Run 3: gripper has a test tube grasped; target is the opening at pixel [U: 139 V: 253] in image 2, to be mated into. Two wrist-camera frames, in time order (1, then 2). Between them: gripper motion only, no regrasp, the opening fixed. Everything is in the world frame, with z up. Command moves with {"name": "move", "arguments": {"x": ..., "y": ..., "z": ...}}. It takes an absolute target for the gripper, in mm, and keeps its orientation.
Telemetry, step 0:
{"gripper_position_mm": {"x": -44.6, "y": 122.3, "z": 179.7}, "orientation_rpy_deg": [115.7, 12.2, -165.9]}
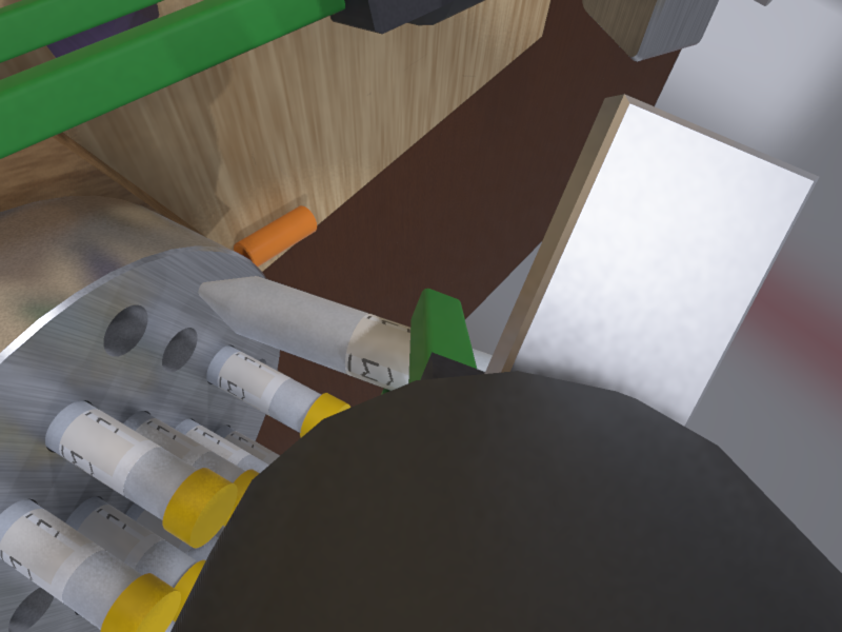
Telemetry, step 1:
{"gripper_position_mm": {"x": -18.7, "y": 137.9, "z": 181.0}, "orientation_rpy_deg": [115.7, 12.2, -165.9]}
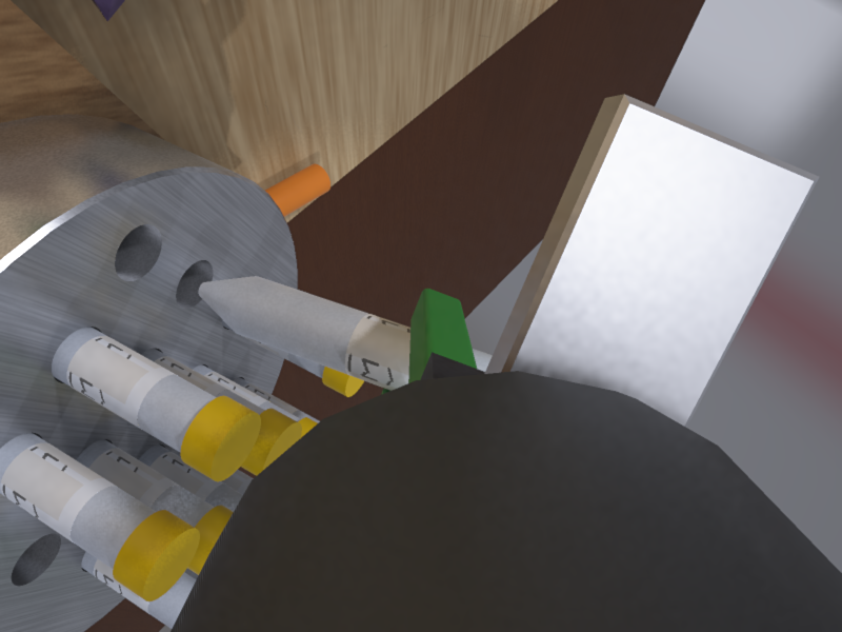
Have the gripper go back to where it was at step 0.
{"name": "move", "arguments": {"x": -44.6, "y": 122.3, "z": 179.7}}
